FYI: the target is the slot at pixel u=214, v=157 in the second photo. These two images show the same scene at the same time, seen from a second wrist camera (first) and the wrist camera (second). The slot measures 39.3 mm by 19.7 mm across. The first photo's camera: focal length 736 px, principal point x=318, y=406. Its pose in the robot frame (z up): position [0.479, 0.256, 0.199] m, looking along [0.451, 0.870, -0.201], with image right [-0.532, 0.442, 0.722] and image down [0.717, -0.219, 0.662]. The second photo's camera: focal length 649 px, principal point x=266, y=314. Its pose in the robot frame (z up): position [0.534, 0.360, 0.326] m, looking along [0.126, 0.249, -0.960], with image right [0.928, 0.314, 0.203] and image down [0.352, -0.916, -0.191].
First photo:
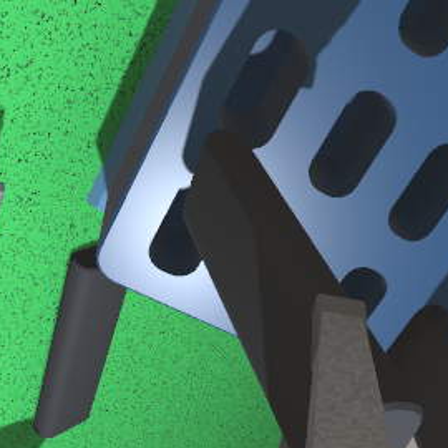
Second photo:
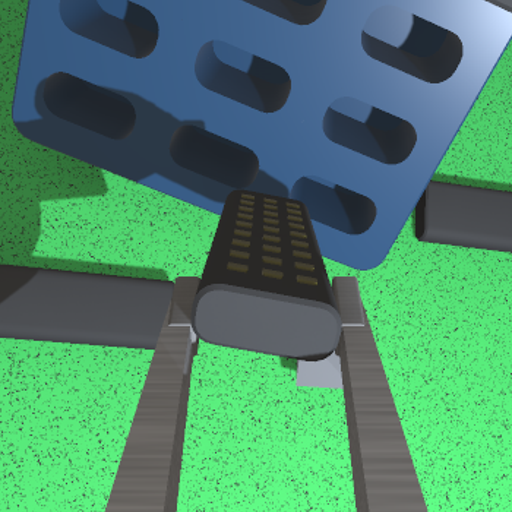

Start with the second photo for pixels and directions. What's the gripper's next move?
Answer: Tilt the held remote's tail end 14.8° to the far side, pivoting on its leading end. Turn it 11.0° clockwise, as seen from its tail end. Move the held remote 28.0 mm left and 6.1 mm to the near side. Then push it straight in.
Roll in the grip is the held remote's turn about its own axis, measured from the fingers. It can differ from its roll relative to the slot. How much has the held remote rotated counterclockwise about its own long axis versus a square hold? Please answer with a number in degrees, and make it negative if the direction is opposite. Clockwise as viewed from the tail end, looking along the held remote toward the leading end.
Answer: -11.0
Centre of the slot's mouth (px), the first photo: x=264, y=92
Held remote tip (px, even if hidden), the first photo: x=213, y=179
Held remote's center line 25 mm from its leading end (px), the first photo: x=235, y=218
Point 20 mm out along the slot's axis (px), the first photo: x=270, y=109
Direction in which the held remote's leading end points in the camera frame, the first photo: [-0.35, -0.68, 0.65]
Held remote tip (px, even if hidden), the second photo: x=266, y=212
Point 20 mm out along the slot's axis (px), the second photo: x=206, y=175
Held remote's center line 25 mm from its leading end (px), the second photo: x=266, y=225
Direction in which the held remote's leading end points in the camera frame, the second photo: [0.00, -0.35, 0.94]
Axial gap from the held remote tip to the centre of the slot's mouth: 20.6 mm
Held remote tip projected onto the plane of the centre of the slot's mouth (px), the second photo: x=271, y=192
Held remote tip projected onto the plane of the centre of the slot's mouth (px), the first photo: x=211, y=158
